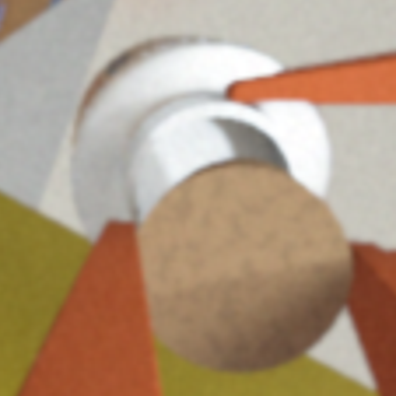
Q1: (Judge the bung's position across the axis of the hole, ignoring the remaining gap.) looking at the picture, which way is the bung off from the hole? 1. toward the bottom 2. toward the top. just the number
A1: 1

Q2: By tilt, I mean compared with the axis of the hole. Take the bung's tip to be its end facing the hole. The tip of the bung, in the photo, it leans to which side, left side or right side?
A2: right
